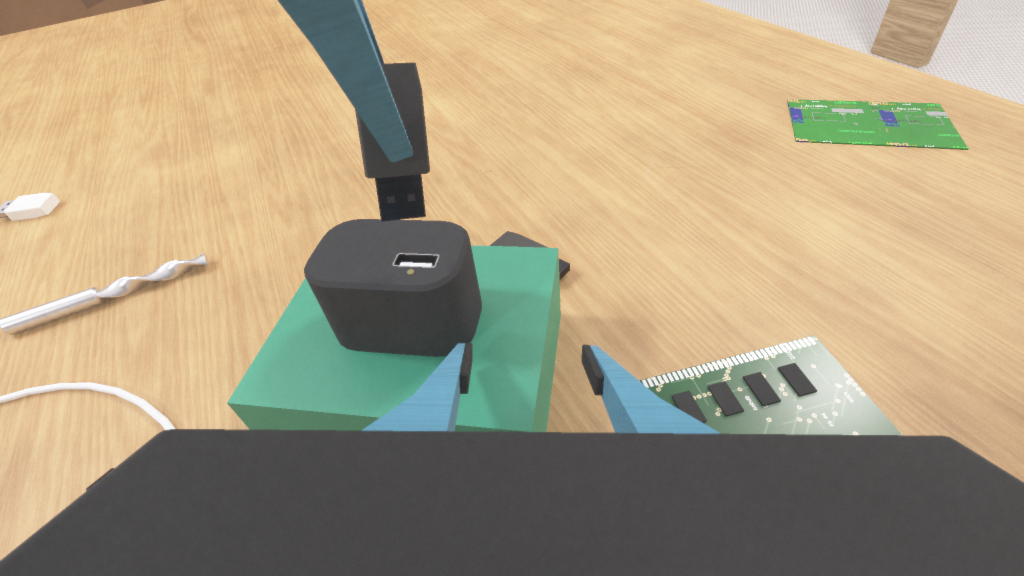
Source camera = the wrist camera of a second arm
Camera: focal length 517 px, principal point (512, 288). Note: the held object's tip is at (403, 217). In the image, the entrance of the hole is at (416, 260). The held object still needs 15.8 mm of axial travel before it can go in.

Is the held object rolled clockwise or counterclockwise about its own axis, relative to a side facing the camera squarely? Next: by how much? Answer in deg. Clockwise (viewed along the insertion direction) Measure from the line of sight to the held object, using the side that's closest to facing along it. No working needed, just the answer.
counterclockwise, 2 degrees
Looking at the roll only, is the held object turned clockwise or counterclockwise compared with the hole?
counterclockwise
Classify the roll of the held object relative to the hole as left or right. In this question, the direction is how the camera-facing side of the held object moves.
right
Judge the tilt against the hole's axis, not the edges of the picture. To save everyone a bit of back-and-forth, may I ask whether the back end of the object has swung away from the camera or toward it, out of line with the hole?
Away
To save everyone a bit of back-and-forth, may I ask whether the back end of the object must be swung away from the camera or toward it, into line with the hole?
Toward
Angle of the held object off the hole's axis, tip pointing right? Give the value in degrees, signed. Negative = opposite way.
-9
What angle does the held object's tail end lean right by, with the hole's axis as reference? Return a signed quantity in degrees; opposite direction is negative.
9
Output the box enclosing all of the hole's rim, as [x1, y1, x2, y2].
[393, 254, 438, 266]
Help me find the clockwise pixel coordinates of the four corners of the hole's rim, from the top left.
(398, 254), (438, 255), (434, 266), (393, 265)
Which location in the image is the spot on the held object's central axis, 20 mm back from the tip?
(393, 142)
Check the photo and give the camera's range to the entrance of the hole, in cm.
15.5 cm
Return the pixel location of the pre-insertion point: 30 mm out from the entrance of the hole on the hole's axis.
(389, 172)
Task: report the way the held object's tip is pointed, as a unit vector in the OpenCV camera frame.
[0.04, 0.91, 0.41]
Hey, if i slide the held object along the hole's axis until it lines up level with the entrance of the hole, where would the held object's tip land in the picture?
(416, 260)
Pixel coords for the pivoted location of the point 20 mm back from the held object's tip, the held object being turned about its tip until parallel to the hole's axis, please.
(383, 152)
